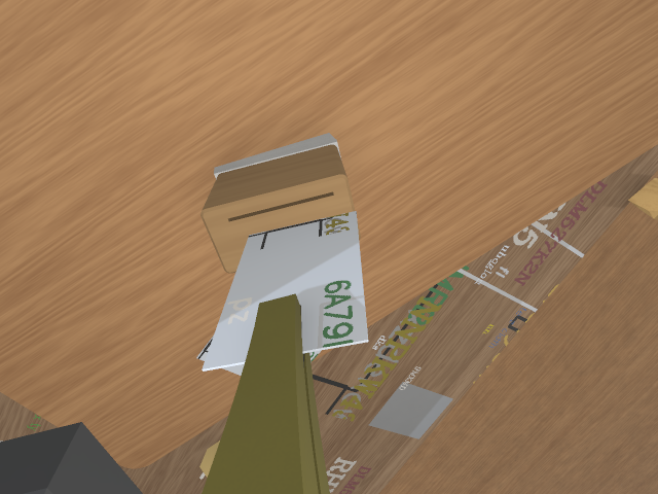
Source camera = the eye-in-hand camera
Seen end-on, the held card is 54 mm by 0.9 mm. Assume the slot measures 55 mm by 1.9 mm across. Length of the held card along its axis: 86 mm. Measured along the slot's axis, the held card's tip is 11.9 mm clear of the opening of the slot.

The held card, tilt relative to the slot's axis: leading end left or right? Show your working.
Leading end at [301, 223]
50 mm back along its center line: [292, 286]
If it were straight, that would be at [304, 281]
The difference has a component of 11.5 px left
At about 2.63 px/mm, that's 11.5 / 2.63 = 4.4 mm
Its back end leans asin(4.4 / 50) = 5° that way, so its leading end points right
Answer: right
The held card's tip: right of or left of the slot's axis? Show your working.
Leading end at [301, 223], slot at [280, 206]
Gap along the axis ≈ 11.9 mm
Pushed straight in, it lands at [301, 213]
Its miss has a component of 20.7 px right
Scale that way ≈ 1.98 px/mm
Offset = 20.7 / 1.98 = 10.5 mm
Answer: right
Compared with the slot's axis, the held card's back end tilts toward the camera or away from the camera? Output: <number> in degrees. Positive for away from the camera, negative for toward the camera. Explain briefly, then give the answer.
If it were straight, the held card would be seen about 26° from end-on
It's seen about 29° from end-on
Its back end leans 29 - 26 = 3° away from the camera, so its leading end points toward the camera
Answer: 3
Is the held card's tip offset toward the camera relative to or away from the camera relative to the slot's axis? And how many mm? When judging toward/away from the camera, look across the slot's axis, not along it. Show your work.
Leading end at [301, 223], slot at [280, 206]
Gap along the axis ≈ 11.9 mm
Pushed straight in, it lands at [301, 213]
Its miss has a component of 6.3 px away from the camera
Scale that way ≈ 1.81 px/mm
Offset = 6.3 / 1.81 = 3.5 mm
Answer: away, 3.5 mm
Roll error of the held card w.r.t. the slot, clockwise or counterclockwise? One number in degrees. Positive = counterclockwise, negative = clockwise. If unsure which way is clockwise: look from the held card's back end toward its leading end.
1
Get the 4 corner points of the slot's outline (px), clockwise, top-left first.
[228, 218], [332, 192], [333, 195], [229, 221]
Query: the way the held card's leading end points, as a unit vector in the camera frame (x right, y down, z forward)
[0.01, -0.52, 0.85]
